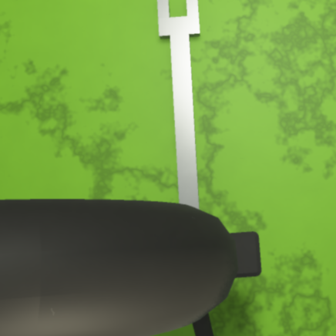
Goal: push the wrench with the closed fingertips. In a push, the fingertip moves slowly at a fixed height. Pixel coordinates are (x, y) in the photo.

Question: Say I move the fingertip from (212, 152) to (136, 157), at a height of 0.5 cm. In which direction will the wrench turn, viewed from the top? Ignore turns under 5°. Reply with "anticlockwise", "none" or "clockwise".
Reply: clockwise
